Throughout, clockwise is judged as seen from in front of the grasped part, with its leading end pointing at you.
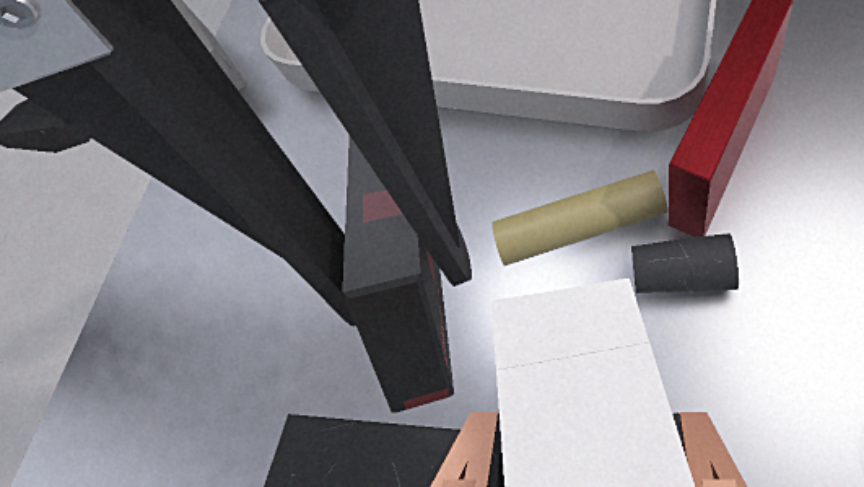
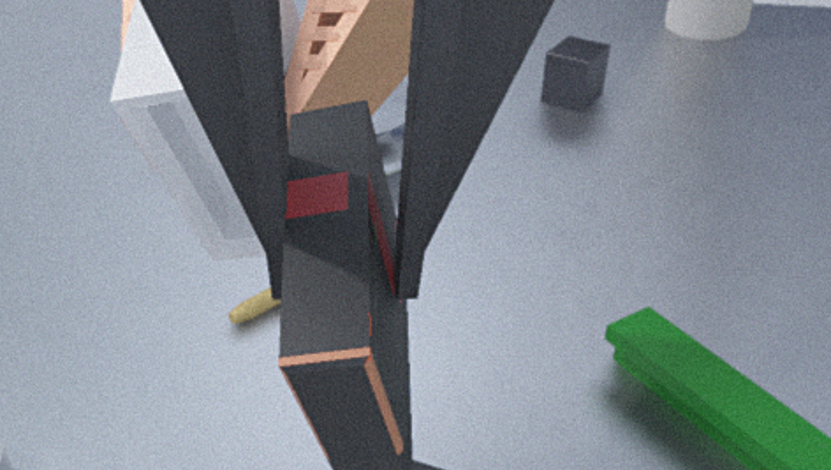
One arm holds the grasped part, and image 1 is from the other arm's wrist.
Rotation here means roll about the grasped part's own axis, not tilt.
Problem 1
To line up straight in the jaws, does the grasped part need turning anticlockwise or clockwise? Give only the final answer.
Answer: Anticlockwise
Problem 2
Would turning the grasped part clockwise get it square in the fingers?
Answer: No
